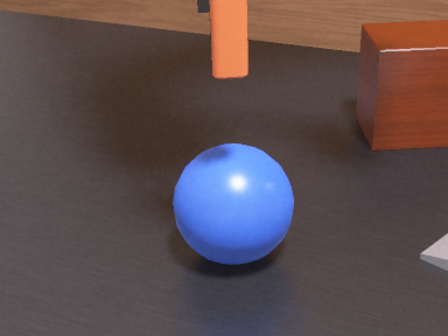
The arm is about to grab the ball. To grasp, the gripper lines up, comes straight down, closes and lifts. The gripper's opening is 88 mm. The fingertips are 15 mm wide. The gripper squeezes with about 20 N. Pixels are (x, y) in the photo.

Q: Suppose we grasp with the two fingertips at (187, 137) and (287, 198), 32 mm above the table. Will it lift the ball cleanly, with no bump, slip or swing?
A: No.
